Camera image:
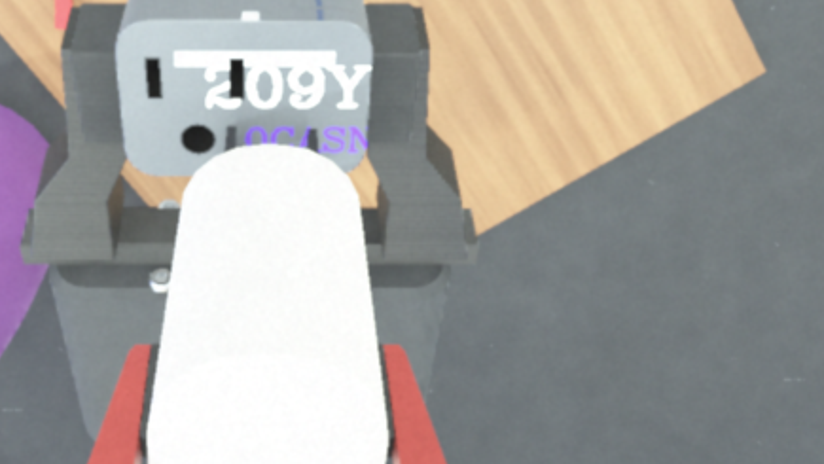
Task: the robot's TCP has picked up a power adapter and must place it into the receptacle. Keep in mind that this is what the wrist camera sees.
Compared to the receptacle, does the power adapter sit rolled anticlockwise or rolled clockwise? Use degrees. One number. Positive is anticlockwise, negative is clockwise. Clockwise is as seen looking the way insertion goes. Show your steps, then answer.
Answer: Across its leading end, its midline runs from (226, 169) to (314, 172)
Matched to the receptacle, that would run from (226, 171) to (314, 171)
So it's rolled about 2° clockwise
Final answer: -2

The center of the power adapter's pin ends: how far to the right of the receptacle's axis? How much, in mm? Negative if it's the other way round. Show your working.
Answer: Leading end at (270, 171), receptacle at (196, 107)
Gap along the axis ≈ 0.6 mm
Pushed straight in, it lands at (270, 169)
Its miss has a component of 77.0 px to the right
Scale that way ≈ 6.29 px/mm
Offset = 77.0 / 6.29 = 12.2 mm
Final answer: 12.2

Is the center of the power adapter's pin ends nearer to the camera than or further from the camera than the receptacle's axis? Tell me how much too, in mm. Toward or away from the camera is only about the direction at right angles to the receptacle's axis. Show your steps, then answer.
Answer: Leading end at (270, 171), receptacle at (196, 107)
Gap along the axis ≈ 0.6 mm
Pushed straight in, it lands at (270, 169)
Its miss has a component of 57.1 px further from the camera
Scale that way ≈ 5.29 px/mm
Offset = 57.1 / 5.29 = 10.8 mm
Final answer: Further, 10.8 mm

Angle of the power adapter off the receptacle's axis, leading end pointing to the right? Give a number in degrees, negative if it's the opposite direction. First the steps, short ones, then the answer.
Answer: Leading end at (270, 171)
50 mm back along its center line: (267, 390)
If it were straight, that would be at (270, 406)
The difference has a component of 4.6 px to the left
At about 8.36 px/mm, that's 4.6 / 8.36 = 0.6 mm
Its tail end leans asin(0.6 / 50) = 1° that way, so its leading end points to the right
Final answer: 1

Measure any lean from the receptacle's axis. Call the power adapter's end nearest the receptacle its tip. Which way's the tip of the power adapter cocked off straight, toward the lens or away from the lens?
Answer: Away

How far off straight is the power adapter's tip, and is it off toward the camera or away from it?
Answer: 3°, away from the camera
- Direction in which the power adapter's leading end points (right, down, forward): [0.01, -0.53, 0.85]
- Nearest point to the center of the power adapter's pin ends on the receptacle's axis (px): (196, 109)
